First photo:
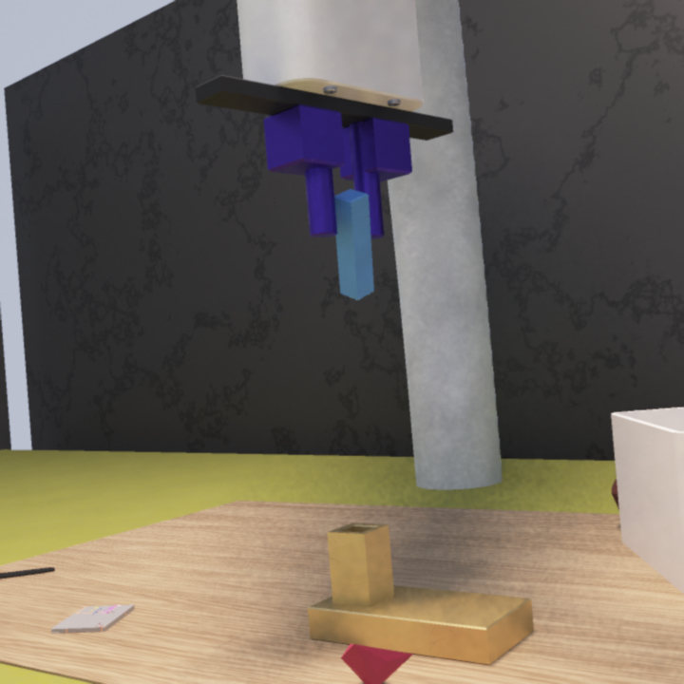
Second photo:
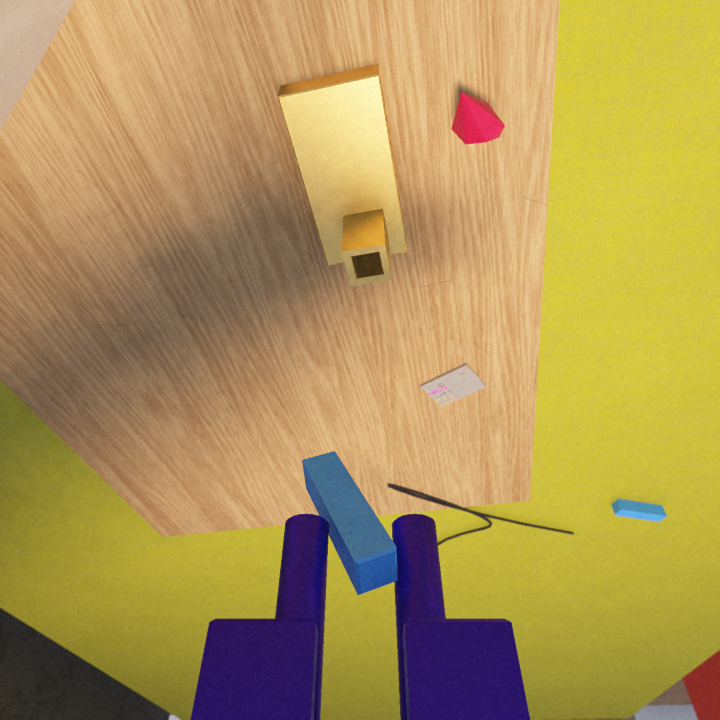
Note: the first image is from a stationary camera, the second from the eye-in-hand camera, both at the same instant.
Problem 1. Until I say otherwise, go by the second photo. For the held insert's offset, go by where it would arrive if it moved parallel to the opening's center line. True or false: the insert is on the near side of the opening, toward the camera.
False
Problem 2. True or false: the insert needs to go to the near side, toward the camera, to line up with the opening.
True
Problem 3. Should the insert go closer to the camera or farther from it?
Closer
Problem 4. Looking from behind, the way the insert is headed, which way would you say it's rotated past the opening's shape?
Clockwise.
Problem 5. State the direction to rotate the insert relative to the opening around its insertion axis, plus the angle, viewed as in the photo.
counterclockwise, 11°
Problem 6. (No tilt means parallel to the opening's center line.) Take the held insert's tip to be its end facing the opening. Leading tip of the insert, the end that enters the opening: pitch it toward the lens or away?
Toward the lens
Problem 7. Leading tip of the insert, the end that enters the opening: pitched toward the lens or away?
Away
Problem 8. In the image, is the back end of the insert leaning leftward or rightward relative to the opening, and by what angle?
Rightward, 20°
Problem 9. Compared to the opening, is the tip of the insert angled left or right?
Left.
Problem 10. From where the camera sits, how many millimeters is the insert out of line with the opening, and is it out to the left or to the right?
14.1 mm, to the left
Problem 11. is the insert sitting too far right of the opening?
no
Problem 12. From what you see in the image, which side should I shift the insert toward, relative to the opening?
The right
